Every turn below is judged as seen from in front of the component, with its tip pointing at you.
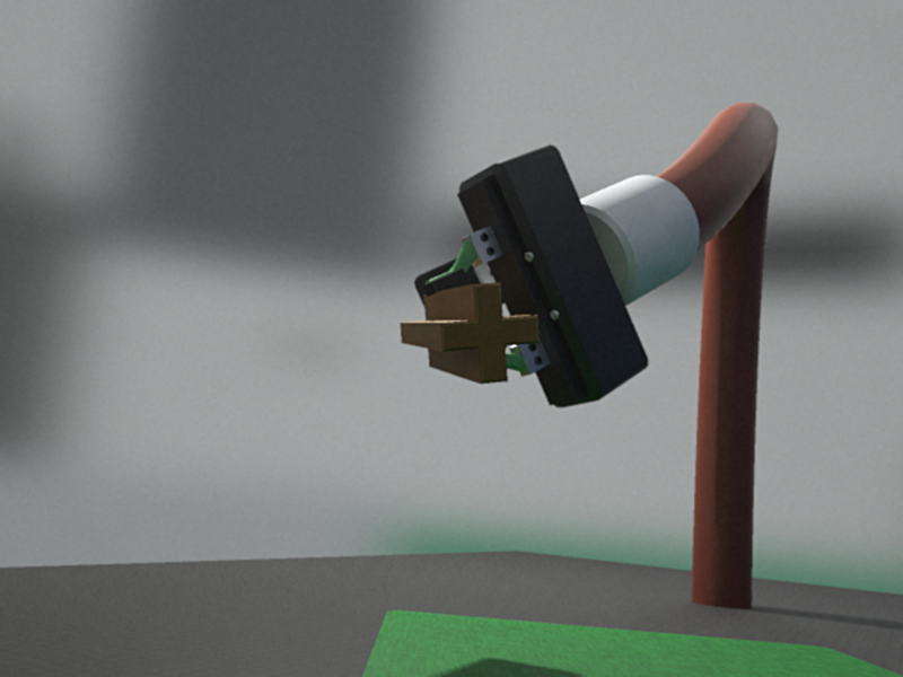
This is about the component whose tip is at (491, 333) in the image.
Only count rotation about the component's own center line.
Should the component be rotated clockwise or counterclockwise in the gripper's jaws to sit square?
Counterclockwise
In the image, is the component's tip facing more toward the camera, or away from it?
Toward
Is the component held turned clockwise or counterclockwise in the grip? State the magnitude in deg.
19 degrees clockwise
